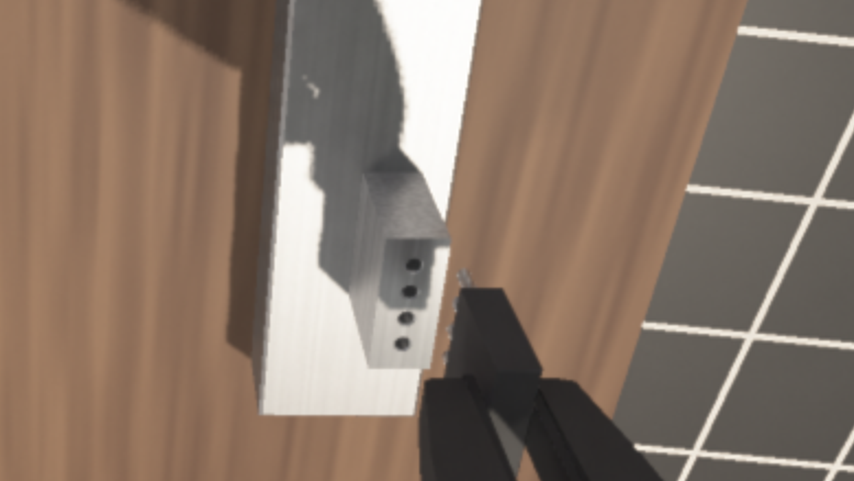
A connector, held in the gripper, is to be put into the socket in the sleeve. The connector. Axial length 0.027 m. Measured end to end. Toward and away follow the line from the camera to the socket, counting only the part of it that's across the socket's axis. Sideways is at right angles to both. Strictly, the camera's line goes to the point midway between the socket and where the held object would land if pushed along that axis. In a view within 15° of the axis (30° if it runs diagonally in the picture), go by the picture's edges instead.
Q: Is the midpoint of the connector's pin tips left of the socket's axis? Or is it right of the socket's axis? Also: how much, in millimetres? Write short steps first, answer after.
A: Tip at [455, 315], socket at [408, 305]
Gap along the axis ≈ 9.8 mm
Pushed straight in, it lands at [442, 280]
Its miss has a component of 40.4 px right
Scale that way ≈ 6.4 px/mm
Offset = 40.4 / 6.4 = 6.3 mm
Final answer: Right, 6.3 mm

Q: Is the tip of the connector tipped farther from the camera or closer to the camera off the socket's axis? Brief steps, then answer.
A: If it were straight, the connector would be seen about 37° from end-on
It's seen about 39° from end-on
Its back end leans 39 - 37 = 2° farther from the camera, so its tip points closer to the camera
Final answer: Closer

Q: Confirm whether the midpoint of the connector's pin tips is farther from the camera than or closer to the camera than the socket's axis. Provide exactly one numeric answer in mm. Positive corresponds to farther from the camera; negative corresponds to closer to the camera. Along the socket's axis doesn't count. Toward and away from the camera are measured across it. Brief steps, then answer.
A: Tip at [455, 315], socket at [408, 305]
Gap along the axis ≈ 9.8 mm
Pushed straight in, it lands at [442, 280]
Its miss has a component of 13.1 px closer to the camera
Scale that way ≈ 5.07 px/mm
Offset = 13.1 / 5.07 = 2.6 mm
Final answer: -2.6

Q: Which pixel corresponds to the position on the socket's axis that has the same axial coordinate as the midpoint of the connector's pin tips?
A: [420, 341]

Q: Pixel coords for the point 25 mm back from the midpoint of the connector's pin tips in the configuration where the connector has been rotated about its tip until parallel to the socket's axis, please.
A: [496, 419]
